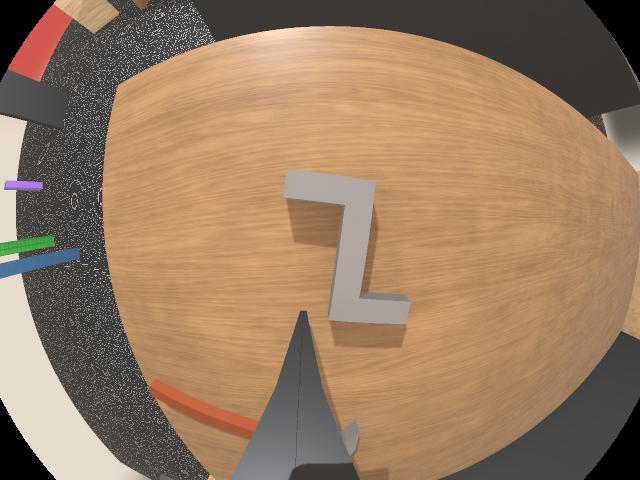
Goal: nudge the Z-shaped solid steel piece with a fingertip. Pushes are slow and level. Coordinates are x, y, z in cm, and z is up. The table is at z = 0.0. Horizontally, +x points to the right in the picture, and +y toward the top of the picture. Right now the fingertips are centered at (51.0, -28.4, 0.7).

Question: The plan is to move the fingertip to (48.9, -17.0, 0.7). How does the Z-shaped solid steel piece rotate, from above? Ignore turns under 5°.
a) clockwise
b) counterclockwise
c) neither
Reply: c

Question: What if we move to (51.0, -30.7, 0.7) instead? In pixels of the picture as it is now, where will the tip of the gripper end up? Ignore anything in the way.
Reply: (304, 341)

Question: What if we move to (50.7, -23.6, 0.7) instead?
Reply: (299, 248)

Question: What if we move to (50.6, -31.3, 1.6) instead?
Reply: (299, 354)

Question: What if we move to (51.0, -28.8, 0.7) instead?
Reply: (304, 319)

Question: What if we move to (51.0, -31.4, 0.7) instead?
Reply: (304, 349)

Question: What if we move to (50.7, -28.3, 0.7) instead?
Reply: (300, 313)
